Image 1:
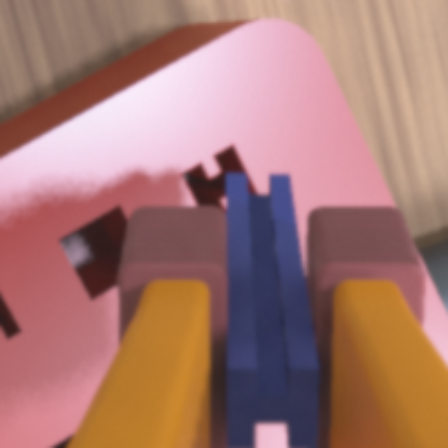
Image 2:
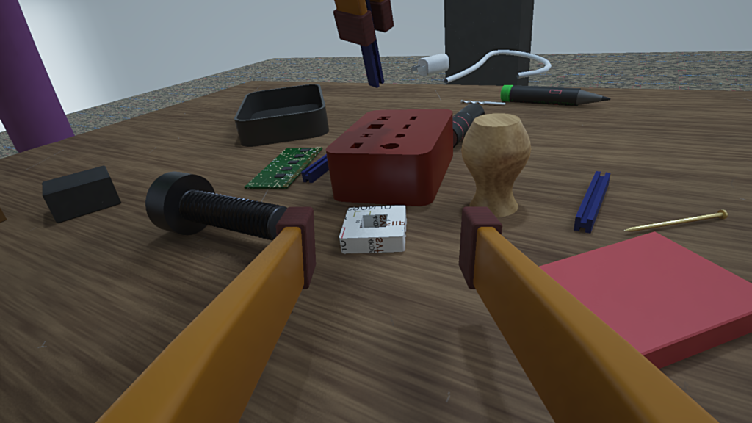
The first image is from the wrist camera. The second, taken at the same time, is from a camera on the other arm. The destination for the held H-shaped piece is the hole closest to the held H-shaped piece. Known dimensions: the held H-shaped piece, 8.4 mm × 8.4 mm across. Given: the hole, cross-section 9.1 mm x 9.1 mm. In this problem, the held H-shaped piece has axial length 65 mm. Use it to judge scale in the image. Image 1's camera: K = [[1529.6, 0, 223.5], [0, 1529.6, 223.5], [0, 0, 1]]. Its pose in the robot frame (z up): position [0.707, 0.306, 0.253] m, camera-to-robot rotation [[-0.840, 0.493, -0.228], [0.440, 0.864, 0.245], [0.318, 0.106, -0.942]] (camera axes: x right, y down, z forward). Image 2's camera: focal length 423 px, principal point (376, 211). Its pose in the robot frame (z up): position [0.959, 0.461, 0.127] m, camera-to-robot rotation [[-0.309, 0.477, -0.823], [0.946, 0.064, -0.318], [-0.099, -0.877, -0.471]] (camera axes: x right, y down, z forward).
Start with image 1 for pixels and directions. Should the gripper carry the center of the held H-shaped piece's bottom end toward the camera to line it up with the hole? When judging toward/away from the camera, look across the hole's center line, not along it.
No
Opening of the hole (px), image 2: (383, 118)
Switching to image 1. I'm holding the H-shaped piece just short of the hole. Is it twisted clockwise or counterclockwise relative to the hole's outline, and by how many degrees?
Clockwise, 26 degrees.
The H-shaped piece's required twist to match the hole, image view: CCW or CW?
CCW
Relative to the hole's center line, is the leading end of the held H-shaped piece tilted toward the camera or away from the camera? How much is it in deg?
15 deg away
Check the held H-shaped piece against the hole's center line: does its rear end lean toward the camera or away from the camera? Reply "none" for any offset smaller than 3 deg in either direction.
Toward
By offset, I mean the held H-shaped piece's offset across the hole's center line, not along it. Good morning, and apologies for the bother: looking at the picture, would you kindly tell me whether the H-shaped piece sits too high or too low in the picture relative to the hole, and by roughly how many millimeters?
Too low, by 1 mm
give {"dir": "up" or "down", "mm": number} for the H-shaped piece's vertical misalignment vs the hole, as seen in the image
{"dir": "down", "mm": 1}
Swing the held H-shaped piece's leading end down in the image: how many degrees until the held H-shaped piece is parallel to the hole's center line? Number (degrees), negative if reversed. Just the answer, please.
+16
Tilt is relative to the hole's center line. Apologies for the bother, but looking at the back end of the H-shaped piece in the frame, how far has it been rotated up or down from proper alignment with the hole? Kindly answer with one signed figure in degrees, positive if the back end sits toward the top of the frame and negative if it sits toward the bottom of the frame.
-16°
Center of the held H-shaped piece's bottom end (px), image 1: (257, 204)
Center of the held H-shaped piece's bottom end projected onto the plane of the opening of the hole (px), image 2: (380, 119)
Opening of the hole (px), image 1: (220, 186)
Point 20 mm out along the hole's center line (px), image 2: (381, 92)
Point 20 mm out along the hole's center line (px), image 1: (266, 197)
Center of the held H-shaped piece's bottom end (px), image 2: (376, 83)
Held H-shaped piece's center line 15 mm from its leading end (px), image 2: (373, 65)
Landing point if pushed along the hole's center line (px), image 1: (196, 187)
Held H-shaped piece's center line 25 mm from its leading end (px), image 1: (262, 267)
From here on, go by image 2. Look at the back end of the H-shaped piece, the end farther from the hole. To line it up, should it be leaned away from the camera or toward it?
Away
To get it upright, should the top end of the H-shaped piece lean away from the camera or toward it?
away
